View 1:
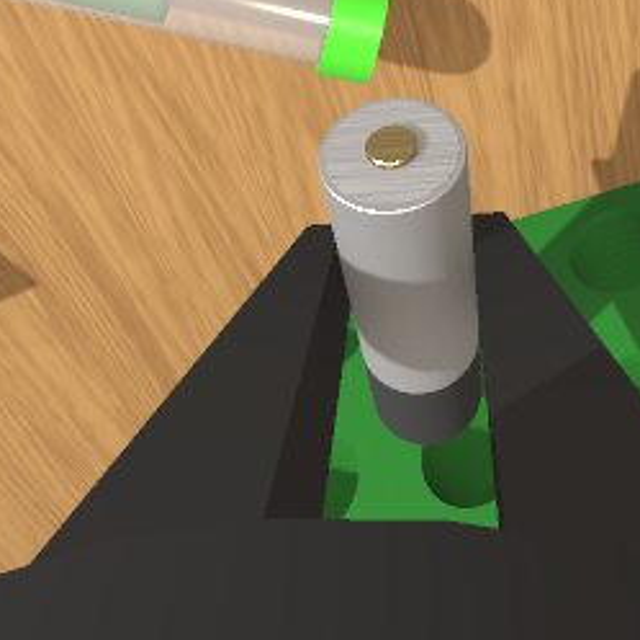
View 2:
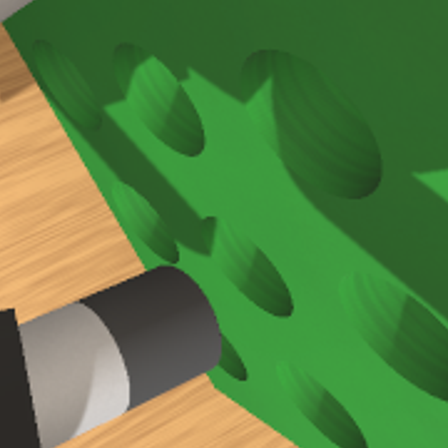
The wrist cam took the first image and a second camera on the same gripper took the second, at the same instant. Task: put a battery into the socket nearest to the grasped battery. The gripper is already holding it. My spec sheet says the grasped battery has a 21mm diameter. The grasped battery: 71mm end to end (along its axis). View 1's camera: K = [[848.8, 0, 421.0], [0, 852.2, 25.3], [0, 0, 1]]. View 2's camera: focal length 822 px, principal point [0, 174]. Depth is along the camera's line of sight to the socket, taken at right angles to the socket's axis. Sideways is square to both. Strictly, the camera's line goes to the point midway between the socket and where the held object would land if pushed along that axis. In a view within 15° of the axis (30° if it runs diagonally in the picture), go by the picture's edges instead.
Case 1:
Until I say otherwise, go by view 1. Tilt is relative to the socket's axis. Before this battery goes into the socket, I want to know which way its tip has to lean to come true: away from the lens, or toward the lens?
Toward the lens

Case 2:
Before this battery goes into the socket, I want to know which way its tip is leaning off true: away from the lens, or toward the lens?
Away from the lens

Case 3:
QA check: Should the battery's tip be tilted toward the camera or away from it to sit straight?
The tip should be tilted 16° toward the camera.

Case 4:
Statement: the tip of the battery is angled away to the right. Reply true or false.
false

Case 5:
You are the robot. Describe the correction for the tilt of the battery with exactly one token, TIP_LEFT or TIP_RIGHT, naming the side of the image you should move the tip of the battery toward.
TIP_RIGHT

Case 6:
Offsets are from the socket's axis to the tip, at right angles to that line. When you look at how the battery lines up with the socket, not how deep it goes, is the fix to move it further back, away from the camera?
No

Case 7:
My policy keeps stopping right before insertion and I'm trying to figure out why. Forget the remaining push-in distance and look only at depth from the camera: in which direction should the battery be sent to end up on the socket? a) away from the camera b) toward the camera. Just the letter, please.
b
